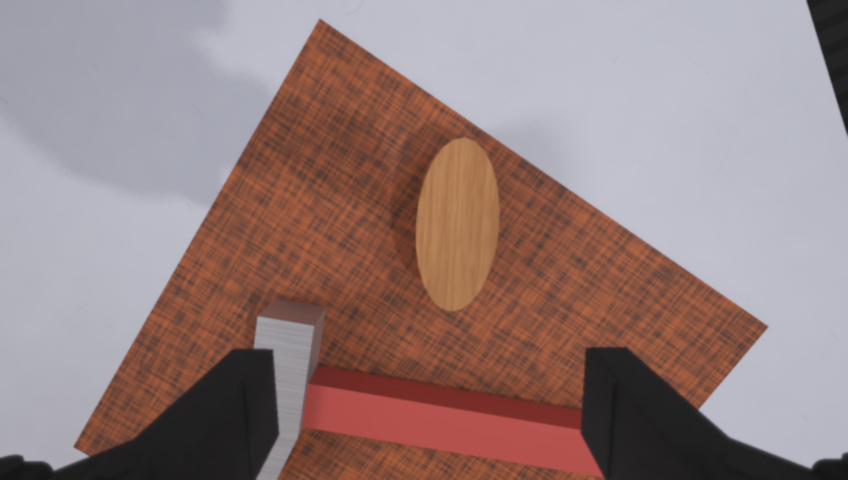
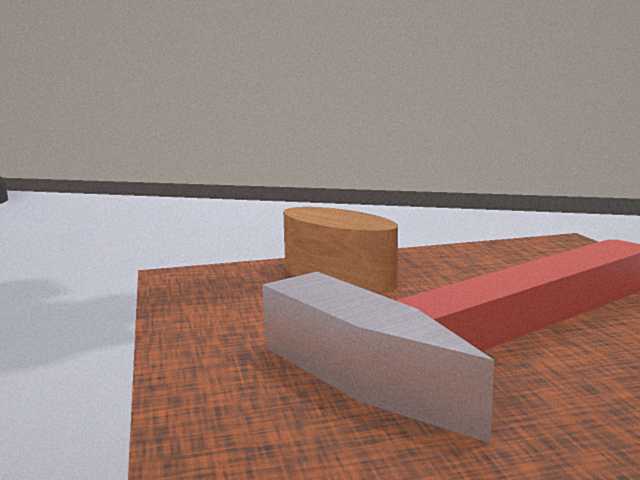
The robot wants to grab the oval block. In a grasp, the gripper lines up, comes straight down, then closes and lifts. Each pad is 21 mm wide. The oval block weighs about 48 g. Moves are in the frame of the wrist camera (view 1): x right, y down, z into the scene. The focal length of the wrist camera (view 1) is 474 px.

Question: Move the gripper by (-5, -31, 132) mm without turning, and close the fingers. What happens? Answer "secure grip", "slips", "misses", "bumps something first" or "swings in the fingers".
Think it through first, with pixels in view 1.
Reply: Open fingertips: (347, 247) and (484, 246)
Their height above the table: 15 mm
Way in: a finger hits the oval block at (490, 267).
Answer: bumps something first

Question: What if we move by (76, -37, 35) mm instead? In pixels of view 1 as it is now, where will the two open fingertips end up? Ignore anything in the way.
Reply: (567, 231) and (799, 229)

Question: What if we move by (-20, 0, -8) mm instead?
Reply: (170, 404) and (500, 403)

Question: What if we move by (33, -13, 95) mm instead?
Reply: (422, 289) and (584, 288)

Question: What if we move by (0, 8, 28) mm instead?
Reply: (307, 387) and (549, 386)

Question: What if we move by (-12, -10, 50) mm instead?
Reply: (288, 313) and (495, 312)

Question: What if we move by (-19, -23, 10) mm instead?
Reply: (210, 285) and (491, 283)

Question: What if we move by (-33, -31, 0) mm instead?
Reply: (132, 255) and (437, 253)
